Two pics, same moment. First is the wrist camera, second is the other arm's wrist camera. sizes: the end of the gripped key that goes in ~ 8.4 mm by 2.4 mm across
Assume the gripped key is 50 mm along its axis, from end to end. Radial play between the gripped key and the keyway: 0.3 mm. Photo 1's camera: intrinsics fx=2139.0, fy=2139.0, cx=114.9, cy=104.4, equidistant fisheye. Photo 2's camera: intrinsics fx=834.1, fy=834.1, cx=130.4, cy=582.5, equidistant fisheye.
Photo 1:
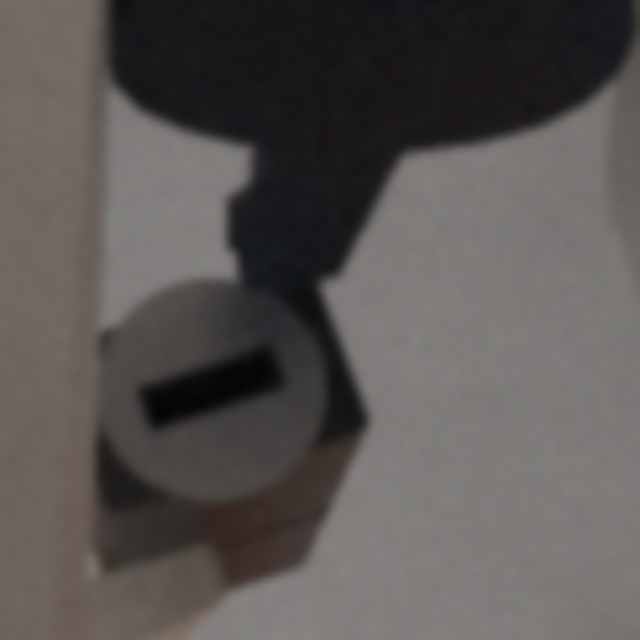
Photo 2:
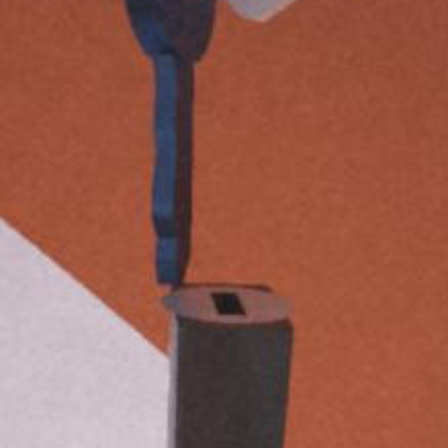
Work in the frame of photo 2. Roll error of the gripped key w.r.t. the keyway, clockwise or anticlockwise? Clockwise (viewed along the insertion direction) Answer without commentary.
Clockwise

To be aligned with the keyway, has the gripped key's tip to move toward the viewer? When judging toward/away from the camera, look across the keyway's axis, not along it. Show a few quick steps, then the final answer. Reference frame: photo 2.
Photo 2: leading end at [170, 283], keyway at [227, 303]
Photo 1: leading end at [265, 272], keyway at [211, 388]
Let g be the gap along the axis, d the offset away from photo 2's camera, and s the offset to the right in photo 2
s ≈ -6.3 mm
In photo 2 it looks 2.0 mm out along the axis: 0.96 g + 0.27 d + 0.01 s = 2.0
In photo 1 it looks 2.5 mm across the axis (right is positive): 0.93 d + 0.36 s = 2.5
Solving: g = 0.7 mm, d = 5.1 mm
Answer: Yes

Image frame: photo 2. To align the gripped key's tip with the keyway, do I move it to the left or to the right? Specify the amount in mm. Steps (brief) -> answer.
Leading end at [170, 283], keyway at [227, 303]
Gap along the axis ≈ 0.7 mm
Pushed straight in, it lands at [170, 289]
Its miss has a component of 57.8 px to the left
Scale that way ≈ 9.19 px/mm
Offset = 57.8 / 9.19 = 6.3 mm
Answer: 6.3 mm right

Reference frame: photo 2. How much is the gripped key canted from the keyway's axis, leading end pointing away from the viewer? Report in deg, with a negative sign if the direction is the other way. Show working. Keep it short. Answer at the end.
If it were straight, the gripped key would be seen about 76° from end-on
It's seen about 80° from end-on
Its rear end leans 80 - 76 = 4° away from the viewer, so its leading end points toward the viewer
Answer: -4
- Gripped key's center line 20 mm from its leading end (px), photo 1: [313, 158]
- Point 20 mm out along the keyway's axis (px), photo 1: [222, 299]
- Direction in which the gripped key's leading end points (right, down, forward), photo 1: [-0.07, 0.38, 0.92]
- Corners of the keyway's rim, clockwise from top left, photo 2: [209, 292], [237, 293], [247, 316], [217, 315]
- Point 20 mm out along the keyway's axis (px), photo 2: [234, 117]
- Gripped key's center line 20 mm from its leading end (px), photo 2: [172, 106]
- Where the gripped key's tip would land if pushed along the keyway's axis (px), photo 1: [265, 275]

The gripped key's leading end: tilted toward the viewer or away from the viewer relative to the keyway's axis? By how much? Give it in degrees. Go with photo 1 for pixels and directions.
2° toward

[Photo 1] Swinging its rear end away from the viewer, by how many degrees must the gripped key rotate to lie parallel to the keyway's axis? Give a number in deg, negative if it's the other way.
-2
